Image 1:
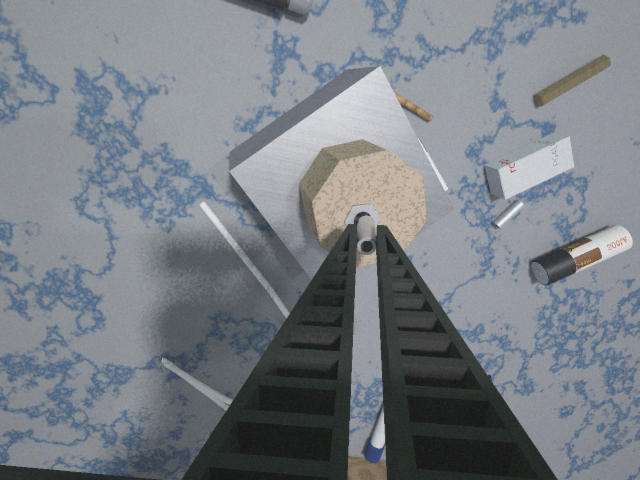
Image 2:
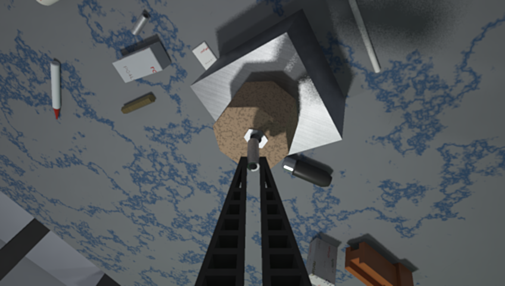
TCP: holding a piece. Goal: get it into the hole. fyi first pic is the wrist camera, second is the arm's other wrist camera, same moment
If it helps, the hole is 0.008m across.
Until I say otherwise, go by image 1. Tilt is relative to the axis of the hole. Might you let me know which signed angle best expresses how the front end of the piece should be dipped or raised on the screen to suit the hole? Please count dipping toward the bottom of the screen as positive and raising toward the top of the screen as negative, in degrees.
+3°
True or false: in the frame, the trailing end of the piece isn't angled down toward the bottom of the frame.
False
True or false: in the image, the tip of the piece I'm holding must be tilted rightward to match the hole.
False
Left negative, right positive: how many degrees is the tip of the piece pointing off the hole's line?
17°
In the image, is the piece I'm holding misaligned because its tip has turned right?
Yes
